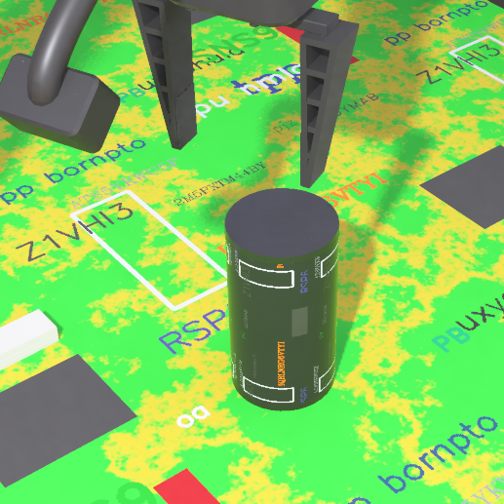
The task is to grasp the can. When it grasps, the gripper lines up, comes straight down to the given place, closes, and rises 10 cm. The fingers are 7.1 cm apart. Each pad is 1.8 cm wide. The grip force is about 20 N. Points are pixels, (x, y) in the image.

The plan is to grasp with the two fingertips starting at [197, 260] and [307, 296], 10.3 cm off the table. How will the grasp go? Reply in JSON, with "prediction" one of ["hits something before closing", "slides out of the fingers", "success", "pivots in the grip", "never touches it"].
{"prediction": "slides out of the fingers"}
